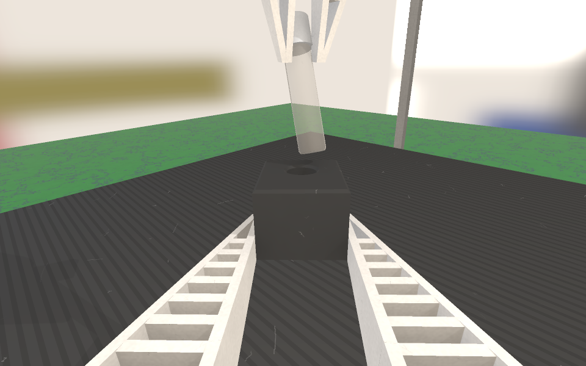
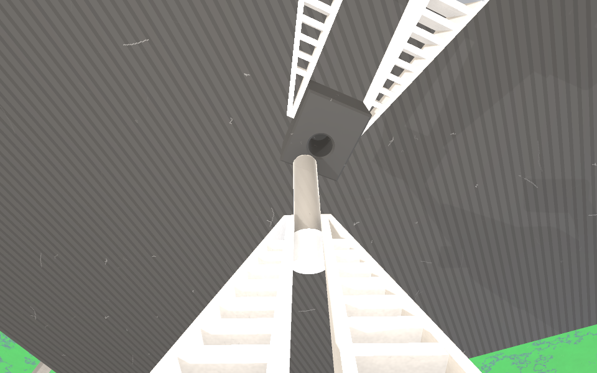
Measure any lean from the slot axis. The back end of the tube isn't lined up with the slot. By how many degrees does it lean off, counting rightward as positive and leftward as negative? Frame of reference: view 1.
-9.2°
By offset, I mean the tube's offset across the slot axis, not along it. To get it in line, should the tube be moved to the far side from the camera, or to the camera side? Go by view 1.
To the camera side, 8.3 mm.
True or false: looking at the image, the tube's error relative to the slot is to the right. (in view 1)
True
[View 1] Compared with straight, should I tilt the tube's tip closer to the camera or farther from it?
Farther from the camera.
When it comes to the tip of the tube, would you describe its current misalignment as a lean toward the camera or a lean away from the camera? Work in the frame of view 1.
Toward
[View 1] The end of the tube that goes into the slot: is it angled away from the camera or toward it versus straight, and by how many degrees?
Toward the camera, 17.4°
